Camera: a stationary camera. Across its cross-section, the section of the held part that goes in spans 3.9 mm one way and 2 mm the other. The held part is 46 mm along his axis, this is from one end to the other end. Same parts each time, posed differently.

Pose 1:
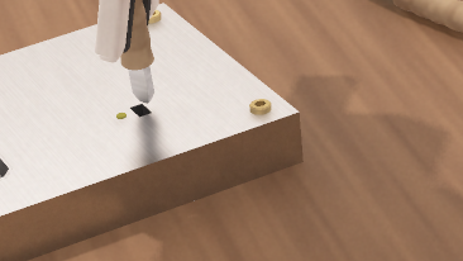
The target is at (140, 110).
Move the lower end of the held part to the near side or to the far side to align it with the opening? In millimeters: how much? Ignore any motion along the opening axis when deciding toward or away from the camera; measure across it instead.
near side, 1 mm
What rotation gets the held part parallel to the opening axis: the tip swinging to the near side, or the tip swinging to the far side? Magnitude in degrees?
near side, 8°
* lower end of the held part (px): (145, 101)

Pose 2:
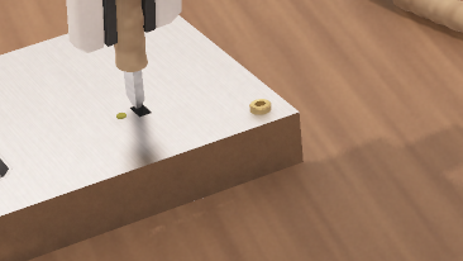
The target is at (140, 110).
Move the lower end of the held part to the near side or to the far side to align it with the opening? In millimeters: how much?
near side, 2 mm
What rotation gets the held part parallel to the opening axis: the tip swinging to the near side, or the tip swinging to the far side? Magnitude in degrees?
near side, 5°
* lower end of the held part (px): (136, 105)

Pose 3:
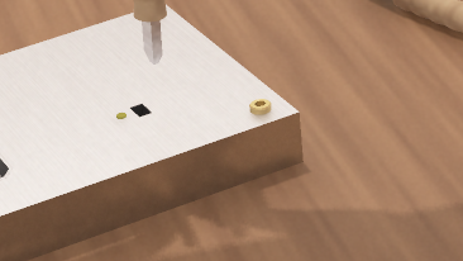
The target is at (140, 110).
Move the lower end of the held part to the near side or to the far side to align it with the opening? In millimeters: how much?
far side, 3 mm
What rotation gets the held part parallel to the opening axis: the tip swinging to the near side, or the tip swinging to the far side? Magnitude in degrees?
far side, 1°
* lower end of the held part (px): (153, 62)

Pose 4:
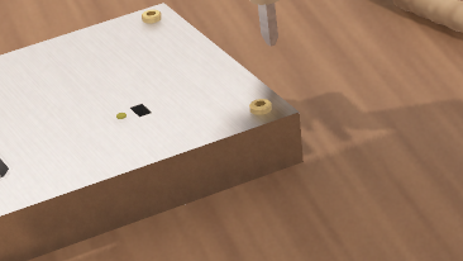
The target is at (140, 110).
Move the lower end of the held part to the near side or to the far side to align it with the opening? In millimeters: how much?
near side, 21 mm
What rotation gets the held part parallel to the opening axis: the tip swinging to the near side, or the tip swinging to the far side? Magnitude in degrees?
far side, 6°
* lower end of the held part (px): (270, 44)

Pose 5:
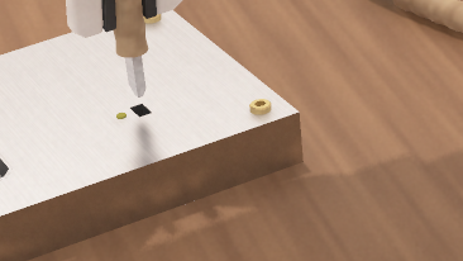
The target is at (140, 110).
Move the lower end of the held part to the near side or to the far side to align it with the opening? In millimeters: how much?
0 mm
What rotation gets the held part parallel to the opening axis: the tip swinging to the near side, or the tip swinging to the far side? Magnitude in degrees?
0°
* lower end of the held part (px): (138, 95)

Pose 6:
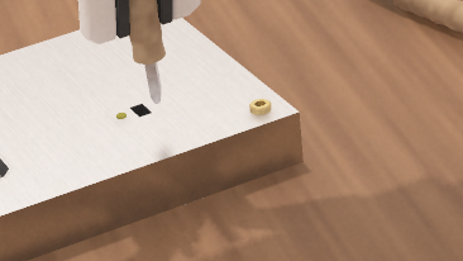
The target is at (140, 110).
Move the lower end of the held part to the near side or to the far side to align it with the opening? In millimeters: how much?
far side, 8 mm
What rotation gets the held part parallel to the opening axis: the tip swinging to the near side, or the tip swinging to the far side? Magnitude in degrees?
near side, 1°
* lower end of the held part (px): (157, 101)

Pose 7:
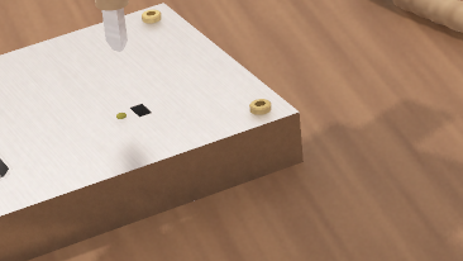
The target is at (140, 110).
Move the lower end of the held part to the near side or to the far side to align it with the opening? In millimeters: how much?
near side, 5 mm
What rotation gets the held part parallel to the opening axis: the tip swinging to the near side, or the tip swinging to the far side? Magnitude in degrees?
0°
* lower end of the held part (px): (117, 49)

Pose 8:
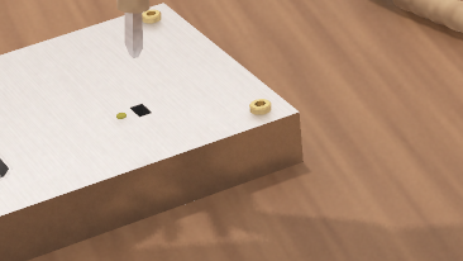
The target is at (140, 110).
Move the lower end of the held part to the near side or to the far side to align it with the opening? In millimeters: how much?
far side, 2 mm
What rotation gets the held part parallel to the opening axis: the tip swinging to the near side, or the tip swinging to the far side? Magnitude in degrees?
far side, 4°
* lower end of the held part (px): (133, 56)
